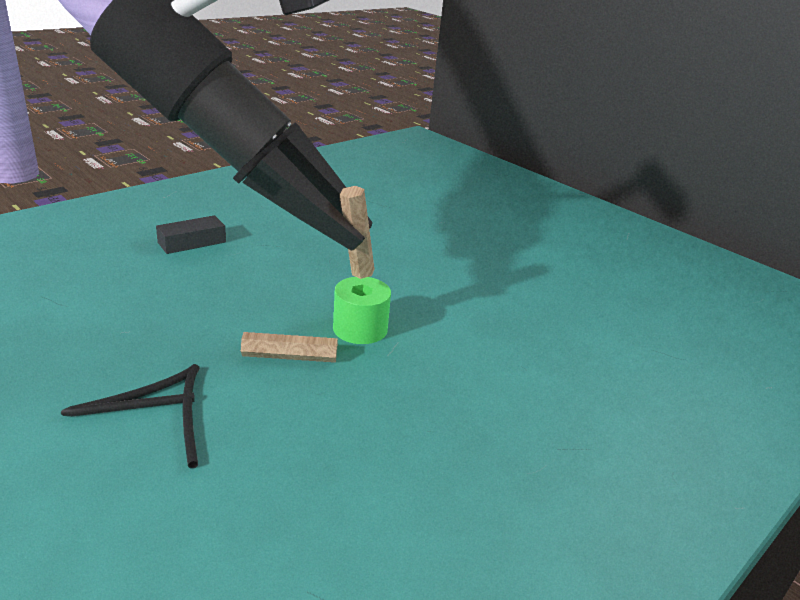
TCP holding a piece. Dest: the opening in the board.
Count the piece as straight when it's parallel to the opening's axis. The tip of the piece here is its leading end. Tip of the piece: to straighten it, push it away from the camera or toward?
Toward
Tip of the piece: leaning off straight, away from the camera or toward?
Away
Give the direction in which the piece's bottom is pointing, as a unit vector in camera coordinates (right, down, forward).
[0.08, 0.80, 0.60]
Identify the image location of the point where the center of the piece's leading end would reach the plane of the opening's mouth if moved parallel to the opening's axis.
[362, 290]
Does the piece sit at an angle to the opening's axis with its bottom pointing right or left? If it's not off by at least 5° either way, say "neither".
Right
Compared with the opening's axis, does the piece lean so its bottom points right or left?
Right
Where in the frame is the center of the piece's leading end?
[363, 272]
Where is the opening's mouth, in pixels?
[362, 290]
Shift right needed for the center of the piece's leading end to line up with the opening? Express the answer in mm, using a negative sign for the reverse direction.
0.0
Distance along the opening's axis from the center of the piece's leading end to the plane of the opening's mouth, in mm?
18.1 mm
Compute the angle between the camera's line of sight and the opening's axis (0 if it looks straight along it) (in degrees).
59°
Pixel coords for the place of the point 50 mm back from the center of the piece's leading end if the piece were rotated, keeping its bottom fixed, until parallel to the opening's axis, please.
[367, 219]
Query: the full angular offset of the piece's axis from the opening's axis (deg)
11°
